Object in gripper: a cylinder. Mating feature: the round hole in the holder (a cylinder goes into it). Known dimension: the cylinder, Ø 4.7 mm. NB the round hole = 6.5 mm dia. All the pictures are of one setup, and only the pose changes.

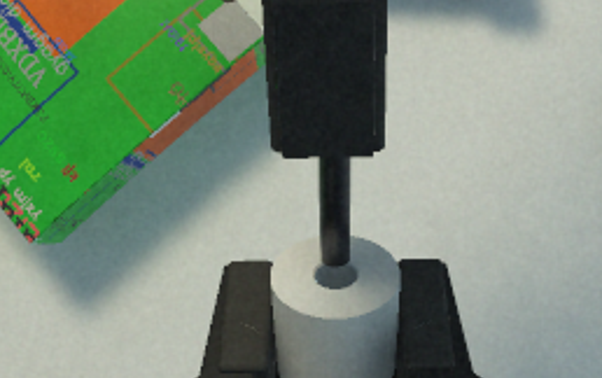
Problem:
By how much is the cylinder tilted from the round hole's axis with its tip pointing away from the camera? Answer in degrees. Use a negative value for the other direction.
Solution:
0

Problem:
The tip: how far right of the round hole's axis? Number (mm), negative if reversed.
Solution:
0.0

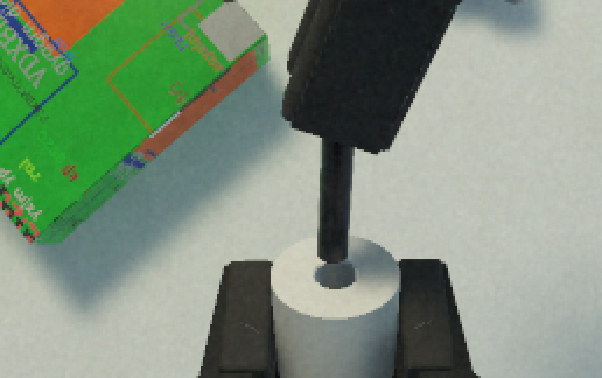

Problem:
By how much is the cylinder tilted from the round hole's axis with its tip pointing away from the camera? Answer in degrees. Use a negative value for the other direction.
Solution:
-5

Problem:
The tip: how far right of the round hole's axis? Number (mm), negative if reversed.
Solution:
-0.5

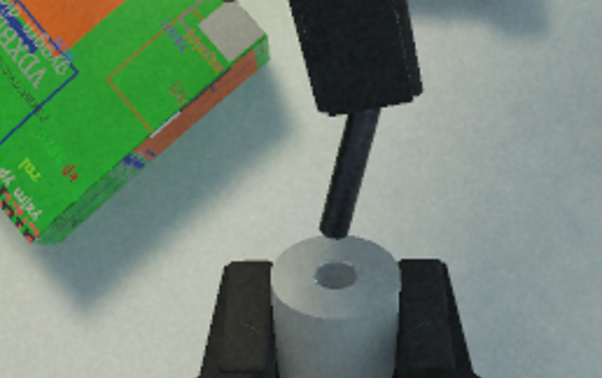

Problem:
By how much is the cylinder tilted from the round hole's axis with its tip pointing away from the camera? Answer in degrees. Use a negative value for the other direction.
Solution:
-15

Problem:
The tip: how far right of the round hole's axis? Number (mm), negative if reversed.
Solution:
-0.4

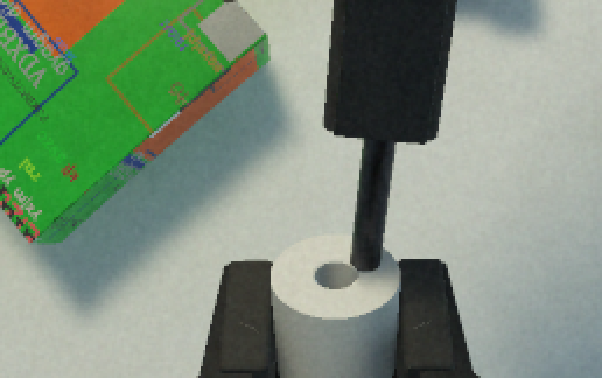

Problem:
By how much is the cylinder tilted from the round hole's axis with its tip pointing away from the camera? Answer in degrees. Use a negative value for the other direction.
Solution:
-7

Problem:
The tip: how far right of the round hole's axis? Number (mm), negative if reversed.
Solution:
4.5

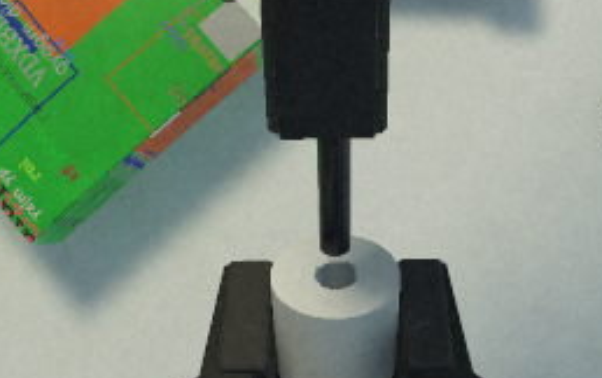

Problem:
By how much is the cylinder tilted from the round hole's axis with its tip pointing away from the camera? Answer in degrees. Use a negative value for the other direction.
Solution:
0

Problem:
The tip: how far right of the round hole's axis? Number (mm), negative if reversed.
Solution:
0.0

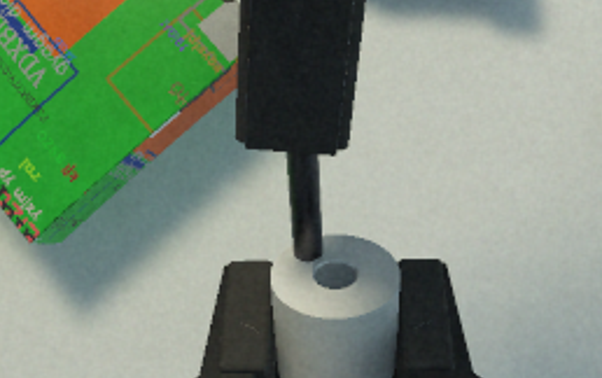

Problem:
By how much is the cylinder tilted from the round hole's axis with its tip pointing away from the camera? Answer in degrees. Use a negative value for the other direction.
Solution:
0

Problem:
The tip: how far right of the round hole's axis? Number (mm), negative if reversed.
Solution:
-4.1

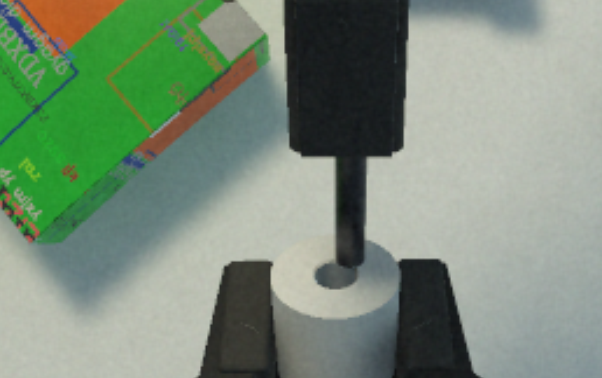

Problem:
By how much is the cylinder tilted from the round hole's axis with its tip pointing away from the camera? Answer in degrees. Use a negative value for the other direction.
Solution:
0

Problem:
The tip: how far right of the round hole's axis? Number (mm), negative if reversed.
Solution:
2.3

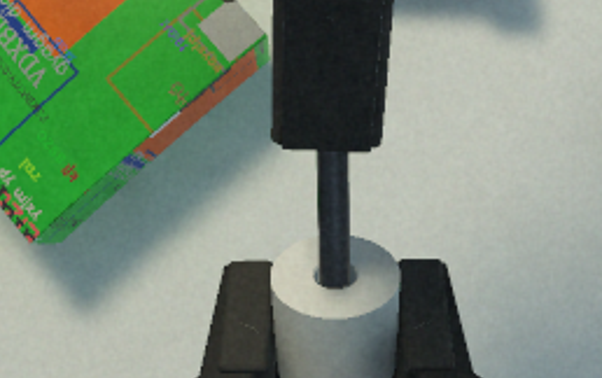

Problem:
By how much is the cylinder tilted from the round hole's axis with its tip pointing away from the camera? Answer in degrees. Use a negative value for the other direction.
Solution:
-22

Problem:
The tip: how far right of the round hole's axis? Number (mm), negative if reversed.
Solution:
-0.1
